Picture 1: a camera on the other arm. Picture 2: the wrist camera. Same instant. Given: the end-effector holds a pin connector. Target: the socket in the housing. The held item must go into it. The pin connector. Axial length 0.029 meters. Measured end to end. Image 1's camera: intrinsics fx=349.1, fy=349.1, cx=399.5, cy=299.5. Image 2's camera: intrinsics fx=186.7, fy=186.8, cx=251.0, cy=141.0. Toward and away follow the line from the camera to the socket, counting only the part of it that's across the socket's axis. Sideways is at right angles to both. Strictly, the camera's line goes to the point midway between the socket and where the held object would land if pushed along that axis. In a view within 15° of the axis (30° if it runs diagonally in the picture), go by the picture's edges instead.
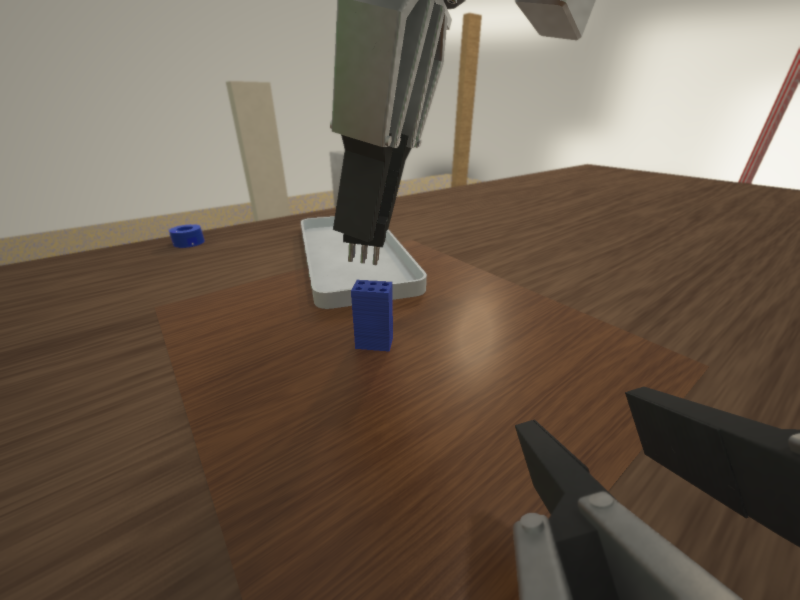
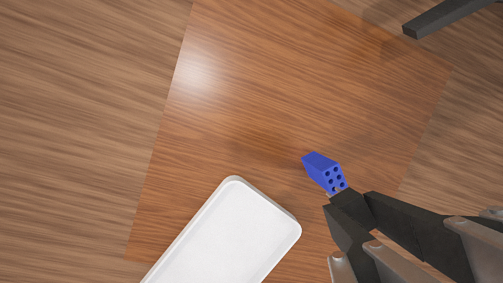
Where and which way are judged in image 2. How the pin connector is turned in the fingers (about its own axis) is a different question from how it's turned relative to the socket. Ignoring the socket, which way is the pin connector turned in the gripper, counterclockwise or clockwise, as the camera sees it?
It's turned counterclockwise in the gripper.
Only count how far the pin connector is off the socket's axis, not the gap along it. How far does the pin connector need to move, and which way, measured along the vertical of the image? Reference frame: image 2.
13 mm toward the top
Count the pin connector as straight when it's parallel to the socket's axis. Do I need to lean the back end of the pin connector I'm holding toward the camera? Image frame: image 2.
No.
